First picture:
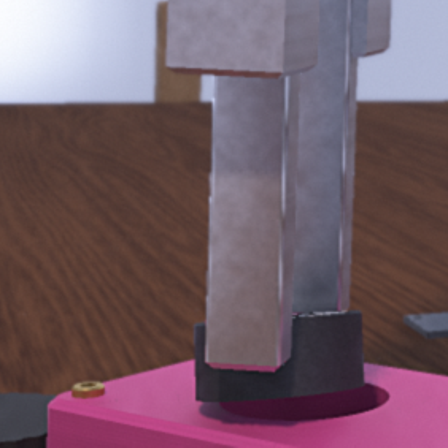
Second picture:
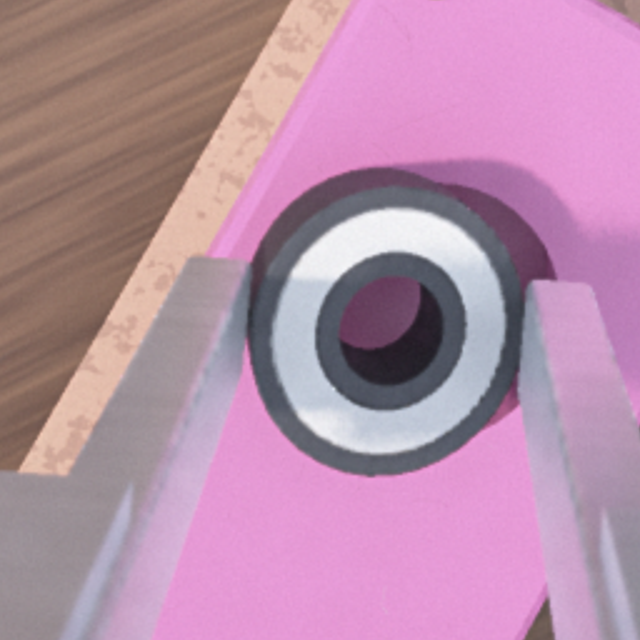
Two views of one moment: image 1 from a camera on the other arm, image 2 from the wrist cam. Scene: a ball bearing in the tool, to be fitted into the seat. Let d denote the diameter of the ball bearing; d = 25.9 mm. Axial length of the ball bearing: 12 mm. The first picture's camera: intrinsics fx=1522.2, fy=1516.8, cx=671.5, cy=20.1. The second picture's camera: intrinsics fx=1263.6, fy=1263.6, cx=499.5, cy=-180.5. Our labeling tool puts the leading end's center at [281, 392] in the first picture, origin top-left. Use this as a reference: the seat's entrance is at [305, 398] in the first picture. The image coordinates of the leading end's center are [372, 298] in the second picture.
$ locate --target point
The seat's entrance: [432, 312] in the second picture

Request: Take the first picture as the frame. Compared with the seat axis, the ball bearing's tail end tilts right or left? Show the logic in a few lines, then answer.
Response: Leading end at [281, 392]
10 mm back along its center line: [279, 328]
If it were straight, that would be at [282, 329]
The difference has a component of 3.6 px left
At about 6.52 px/mm, that's 3.6 / 6.52 = 0.6 mm
Its tail end leans asin(0.6 / 10) = 3° that way, so its leading end points right
Answer: left
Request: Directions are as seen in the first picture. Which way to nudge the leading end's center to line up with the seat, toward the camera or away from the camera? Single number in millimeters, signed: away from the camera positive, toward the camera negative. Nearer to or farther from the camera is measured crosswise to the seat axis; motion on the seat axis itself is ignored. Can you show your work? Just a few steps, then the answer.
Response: The first picture: leading end at [281, 392], seat at [305, 398]
The second picture: leading end at [372, 298], seat at [432, 312]
Let g be the gap along the axis, d the offset away from the first picture's camera, and s the offset to the right in the first picture
s ≈ -3.8 mm
In the first picture it looks 1.1 mm out along the axis: 0.97 g + 0.25 d = 1.1
In the second picture it looks -5.9 mm across the axis (right is positive): 0.99 d + 0.1 s = -5.9
Solving: g = 2.6 mm, d = -5.6 mm
Answer: +5.6
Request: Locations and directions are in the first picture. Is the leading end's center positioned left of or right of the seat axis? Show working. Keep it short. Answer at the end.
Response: Leading end at [281, 392], seat at [305, 398]
Gap along the axis ≈ 2.5 mm
Pushed straight in, it lands at [280, 408]
Its miss has a component of 24.7 px left
Scale that way ≈ 6.45 px/mm
Offset = 24.7 / 6.45 = 3.8 mm
Answer: left
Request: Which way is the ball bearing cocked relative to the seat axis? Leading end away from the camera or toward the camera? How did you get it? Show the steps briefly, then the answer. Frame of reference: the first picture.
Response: If it were straight, the ball bearing would be seen about 76° from end-on
It's seen about 86° from end-on
Its tail end leans 86 - 76 = 10° away from the camera, so its leading end points toward the camera
Answer: toward
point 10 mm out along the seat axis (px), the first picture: [307, 337]
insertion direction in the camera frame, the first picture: [-0.02, 1.00, 0.01]
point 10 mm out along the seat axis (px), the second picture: [436, 351]
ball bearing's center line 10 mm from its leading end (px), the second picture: [388, 325]
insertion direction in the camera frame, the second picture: [-0.09, 0.02, 1.00]
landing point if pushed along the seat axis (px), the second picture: [372, 289]
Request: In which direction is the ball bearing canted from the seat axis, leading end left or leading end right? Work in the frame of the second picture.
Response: left
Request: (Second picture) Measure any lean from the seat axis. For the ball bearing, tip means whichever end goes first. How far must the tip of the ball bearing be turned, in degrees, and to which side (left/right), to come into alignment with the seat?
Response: 9 degrees, right
